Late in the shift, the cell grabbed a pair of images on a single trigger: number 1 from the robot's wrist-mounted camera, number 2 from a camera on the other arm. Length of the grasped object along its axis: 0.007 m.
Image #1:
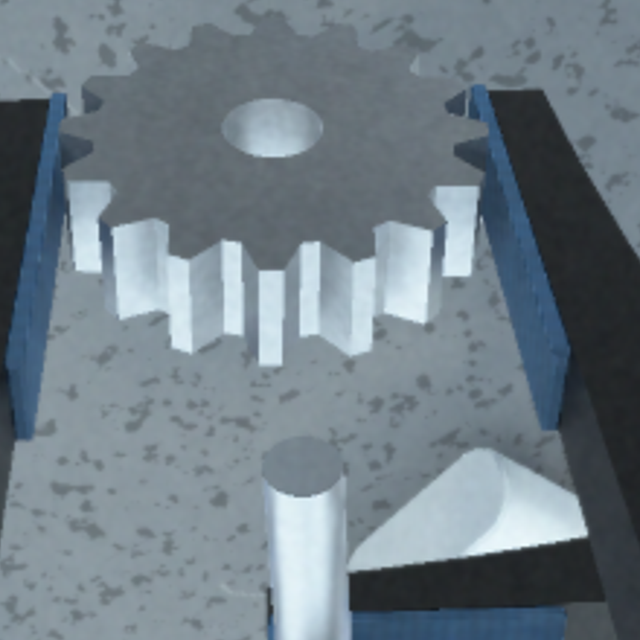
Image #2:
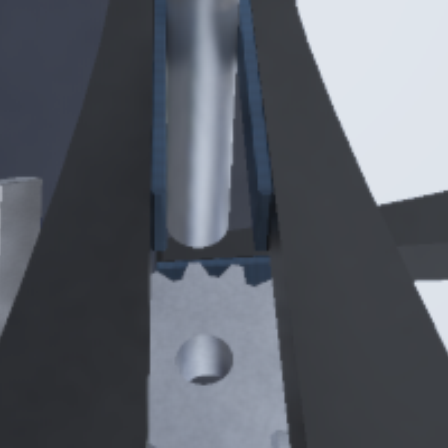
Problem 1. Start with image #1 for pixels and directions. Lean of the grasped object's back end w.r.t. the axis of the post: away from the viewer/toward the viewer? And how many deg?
3.8 deg toward

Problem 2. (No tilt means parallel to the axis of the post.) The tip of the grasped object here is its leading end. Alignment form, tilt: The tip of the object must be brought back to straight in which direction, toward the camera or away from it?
The tip must be brought back 3.8° toward the camera.

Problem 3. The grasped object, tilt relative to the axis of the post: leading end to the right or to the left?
left

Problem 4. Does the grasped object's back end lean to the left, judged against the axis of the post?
no

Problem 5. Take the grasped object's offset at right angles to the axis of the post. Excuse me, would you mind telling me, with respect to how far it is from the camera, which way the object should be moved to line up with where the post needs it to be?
Farther from the camera

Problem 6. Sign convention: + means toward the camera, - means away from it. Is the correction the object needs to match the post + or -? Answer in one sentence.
The correction is -.

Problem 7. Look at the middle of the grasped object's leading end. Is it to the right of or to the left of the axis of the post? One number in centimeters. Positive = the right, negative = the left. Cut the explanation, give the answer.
-0.10

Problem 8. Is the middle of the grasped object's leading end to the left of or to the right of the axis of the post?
left
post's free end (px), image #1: [302, 465]
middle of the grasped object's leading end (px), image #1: [272, 214]
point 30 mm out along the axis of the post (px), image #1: [282, 129]
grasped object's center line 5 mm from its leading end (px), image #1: [272, 154]
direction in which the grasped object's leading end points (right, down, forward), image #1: [0.02, 0.86, 0.50]
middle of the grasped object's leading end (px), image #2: [204, 359]
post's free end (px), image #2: [197, 221]
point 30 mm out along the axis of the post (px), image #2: [193, 398]
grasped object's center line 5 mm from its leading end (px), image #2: [206, 387]
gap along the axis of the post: 2.42 cm
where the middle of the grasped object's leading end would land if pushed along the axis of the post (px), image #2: [209, 213]
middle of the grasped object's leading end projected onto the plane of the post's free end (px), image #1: [290, 479]

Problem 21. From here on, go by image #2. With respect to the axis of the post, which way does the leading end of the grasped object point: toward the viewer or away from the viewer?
away

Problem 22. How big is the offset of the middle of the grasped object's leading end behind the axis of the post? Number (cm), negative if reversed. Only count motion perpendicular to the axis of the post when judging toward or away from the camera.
+0.11

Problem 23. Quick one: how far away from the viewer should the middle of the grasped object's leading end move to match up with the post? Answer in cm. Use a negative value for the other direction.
-0.11
